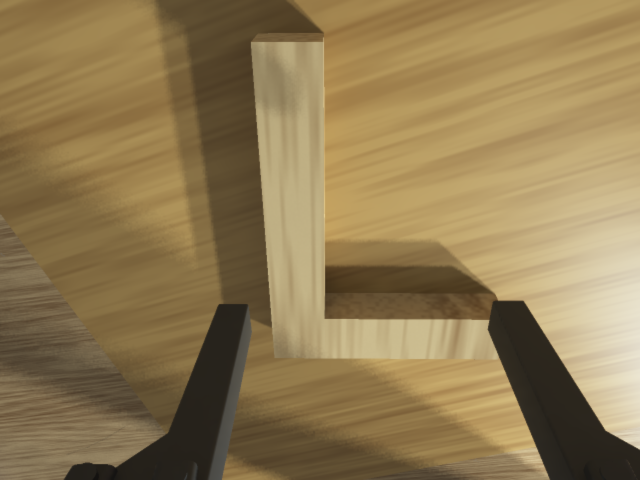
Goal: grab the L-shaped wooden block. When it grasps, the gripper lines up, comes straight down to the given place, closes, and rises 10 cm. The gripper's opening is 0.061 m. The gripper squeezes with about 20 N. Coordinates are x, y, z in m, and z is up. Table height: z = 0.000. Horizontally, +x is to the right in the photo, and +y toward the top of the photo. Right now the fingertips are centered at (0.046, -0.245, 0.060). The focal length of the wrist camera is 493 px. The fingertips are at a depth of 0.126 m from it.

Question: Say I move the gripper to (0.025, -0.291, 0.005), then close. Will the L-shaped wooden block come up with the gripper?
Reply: No.

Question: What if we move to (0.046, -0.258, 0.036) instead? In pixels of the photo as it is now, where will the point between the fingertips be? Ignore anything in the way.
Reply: (361, 302)

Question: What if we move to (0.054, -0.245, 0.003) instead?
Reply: (378, 214)

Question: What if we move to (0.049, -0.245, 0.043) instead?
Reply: (373, 280)

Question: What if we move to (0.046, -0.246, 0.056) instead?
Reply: (368, 313)
